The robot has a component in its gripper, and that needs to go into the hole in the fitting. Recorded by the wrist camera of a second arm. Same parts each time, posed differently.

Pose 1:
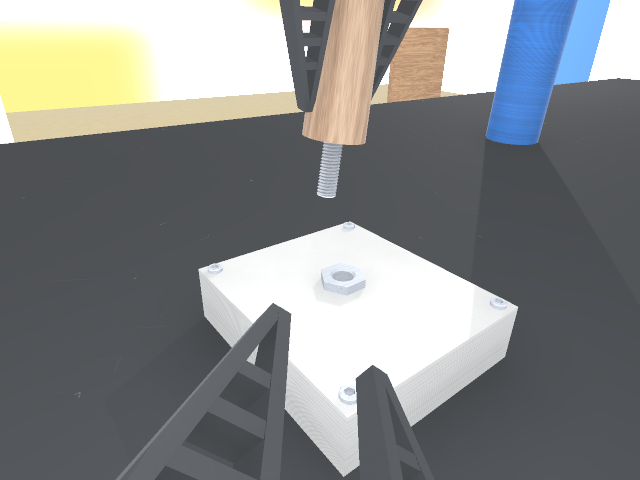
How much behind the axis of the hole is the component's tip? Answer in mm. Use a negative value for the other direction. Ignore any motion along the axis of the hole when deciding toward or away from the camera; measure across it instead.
7.3
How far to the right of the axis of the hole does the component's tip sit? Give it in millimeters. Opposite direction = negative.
-8.1
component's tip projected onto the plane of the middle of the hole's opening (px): (324, 265)

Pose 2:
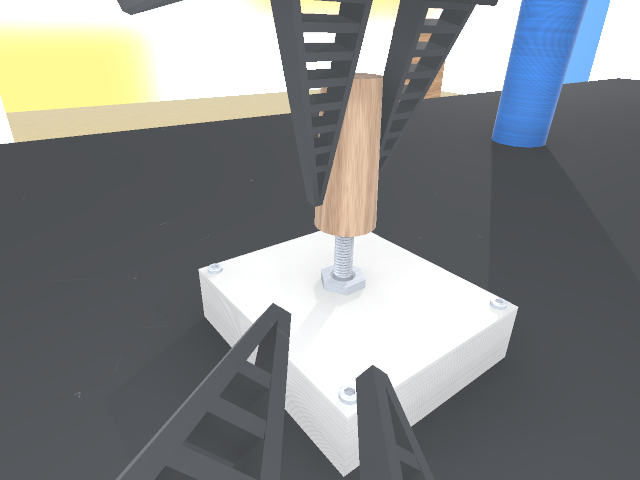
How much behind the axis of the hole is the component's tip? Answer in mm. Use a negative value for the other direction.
0.0
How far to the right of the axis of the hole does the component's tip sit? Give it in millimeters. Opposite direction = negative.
0.0
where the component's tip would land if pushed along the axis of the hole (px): (342, 274)

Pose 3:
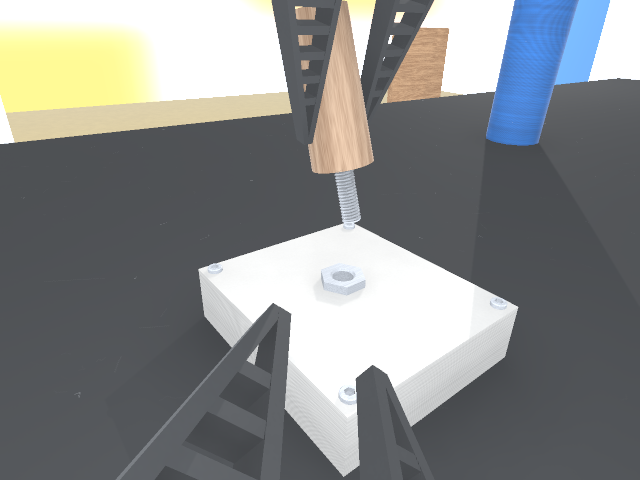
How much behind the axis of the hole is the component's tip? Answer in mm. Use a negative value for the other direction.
5.5
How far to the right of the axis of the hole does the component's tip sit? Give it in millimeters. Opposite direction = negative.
2.6
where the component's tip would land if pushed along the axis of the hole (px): (349, 268)

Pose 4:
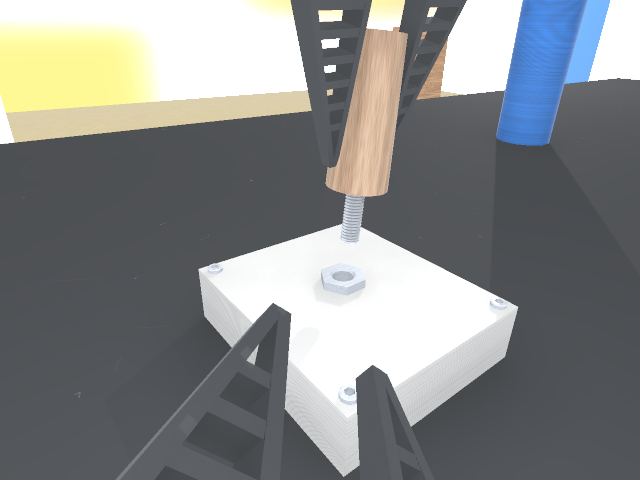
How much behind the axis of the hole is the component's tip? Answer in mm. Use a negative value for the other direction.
3.5
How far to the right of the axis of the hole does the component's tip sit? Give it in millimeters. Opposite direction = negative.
2.1
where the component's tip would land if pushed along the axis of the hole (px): (347, 270)

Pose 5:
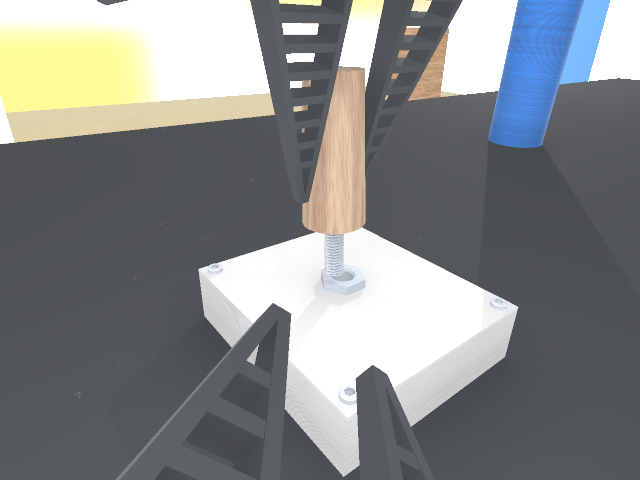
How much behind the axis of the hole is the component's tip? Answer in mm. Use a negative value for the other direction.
-2.9
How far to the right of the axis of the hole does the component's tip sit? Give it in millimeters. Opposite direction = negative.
-3.7
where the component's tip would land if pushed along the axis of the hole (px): (334, 277)

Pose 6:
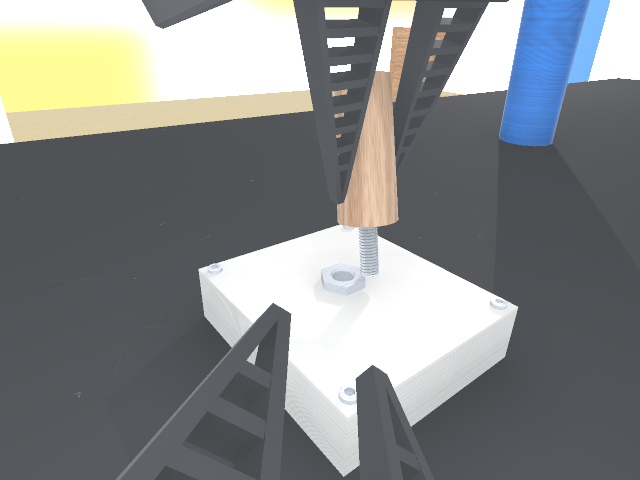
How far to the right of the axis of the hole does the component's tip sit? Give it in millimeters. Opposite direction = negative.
11.3
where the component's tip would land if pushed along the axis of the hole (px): (369, 276)

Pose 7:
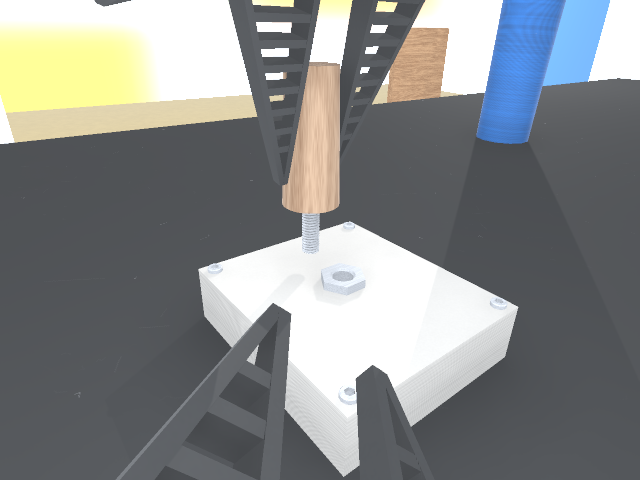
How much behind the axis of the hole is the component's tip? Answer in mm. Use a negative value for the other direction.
15.9
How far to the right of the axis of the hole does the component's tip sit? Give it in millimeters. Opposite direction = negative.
-14.5
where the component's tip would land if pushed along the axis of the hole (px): (310, 255)

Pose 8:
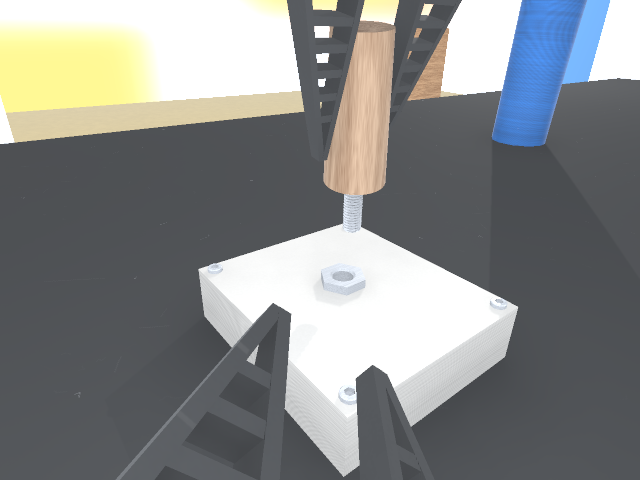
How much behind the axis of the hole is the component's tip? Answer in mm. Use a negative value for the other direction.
11.1
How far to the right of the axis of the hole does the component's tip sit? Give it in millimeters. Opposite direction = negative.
2.8
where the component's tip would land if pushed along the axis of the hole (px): (349, 262)
